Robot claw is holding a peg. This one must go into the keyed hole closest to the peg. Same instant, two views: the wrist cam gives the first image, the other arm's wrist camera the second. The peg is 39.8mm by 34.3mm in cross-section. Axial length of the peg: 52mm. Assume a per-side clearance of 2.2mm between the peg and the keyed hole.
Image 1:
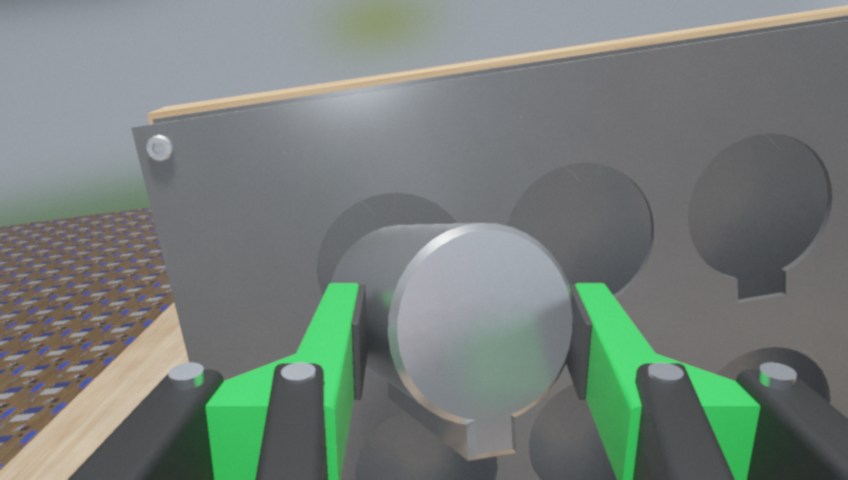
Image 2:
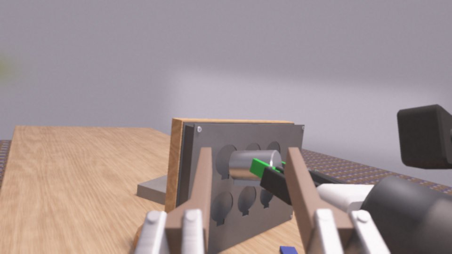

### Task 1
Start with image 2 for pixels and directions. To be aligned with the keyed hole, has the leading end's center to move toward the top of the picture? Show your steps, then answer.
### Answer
Leading end at (235, 165), keyed hole at (227, 160)
Gap along the axis ≈ 13.7 mm
Pushed straight in, it lands at (226, 162)
Its miss has a component of 2.5 px toward the bottom of the picture
Scale that way ≈ 0.83 px/mm
Offset = 2.5 / 0.83 = 3.0 mm
Final answer: Yes
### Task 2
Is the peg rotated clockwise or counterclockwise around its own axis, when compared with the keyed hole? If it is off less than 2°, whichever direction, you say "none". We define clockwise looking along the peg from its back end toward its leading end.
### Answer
Clockwise
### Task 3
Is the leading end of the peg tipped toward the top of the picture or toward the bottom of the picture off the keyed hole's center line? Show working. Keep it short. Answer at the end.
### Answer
Leading end at (235, 165)
50 mm back along its center line: (275, 165)
If it were straight, that would be at (269, 177)
The difference has a component of 12.8 px toward the top of the picture
At about 0.94 px/mm, that's 12.8 / 0.94 = 13.6 mm
Its back end leans asin(13.6 / 50) = 16° that way, so its leading end points toward the bottom of the picture
Final answer: Down
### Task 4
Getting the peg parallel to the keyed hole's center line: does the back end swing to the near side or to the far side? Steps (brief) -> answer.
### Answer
If it were straight, the peg would be seen about 50° from end-on
It's seen about 62° from end-on
Its back end leans 62 - 50 = 12° to the far side, so its leading end points to the near side
Final answer: Near side
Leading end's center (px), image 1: (400, 298)
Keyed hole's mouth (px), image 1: (394, 268)
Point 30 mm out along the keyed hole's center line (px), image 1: (403, 310)
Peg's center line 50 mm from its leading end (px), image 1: (484, 323)
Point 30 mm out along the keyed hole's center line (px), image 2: (245, 166)
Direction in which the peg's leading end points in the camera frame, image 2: [-0.86, 0.07, 0.50]
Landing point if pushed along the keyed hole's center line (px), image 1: (396, 280)
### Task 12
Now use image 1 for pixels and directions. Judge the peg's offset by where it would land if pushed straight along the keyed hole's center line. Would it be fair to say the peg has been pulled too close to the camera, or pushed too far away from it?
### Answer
pushed
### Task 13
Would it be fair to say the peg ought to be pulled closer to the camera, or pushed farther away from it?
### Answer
pulled
